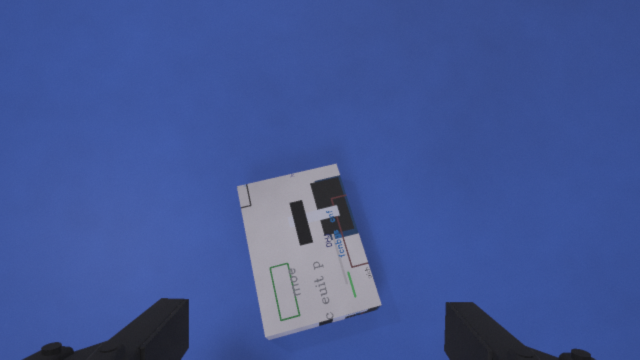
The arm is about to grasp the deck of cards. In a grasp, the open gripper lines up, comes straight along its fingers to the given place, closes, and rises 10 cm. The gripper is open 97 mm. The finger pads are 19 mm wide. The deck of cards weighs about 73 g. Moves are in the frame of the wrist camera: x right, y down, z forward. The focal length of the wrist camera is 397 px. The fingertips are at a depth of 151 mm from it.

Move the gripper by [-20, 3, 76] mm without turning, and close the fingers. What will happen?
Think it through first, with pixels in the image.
Open fingertips: [197, 279] and [367, 282]
Their height above the table: 1 mm
Way in: a finger hits the deck of cards at [372, 307].
Answer: A finger hits the deck of cards on the way in.
